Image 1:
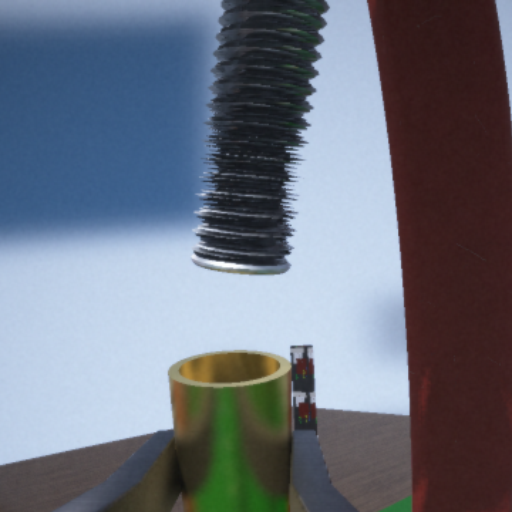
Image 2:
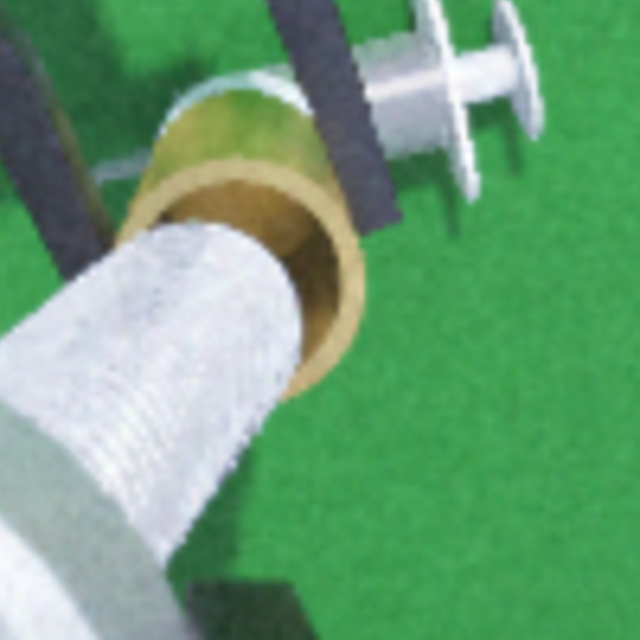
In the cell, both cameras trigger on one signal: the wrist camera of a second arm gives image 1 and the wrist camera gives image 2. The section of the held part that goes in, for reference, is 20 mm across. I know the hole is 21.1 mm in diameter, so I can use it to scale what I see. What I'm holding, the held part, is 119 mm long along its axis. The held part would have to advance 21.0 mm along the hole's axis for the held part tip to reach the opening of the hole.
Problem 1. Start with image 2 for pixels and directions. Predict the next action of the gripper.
Tilt the held part's back end 8 degrees to the right, pivoting on its tip. Shift the held part 3 mm to the right. Then push it straight in.

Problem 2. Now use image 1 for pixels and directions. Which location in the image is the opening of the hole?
(229, 366)

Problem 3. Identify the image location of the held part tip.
(240, 265)

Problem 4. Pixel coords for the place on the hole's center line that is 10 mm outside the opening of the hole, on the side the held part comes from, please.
(227, 319)

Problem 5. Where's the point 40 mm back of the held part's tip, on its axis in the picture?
(266, 62)

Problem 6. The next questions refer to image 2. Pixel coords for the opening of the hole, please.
(237, 284)

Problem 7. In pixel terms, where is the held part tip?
(198, 324)

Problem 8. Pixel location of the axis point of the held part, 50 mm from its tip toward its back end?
(74, 456)

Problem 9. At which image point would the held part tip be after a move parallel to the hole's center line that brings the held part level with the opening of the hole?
(204, 284)

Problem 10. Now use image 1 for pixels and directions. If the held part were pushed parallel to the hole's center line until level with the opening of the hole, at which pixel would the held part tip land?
(244, 368)

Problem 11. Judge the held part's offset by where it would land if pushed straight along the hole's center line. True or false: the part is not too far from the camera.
True

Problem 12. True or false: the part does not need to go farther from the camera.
False
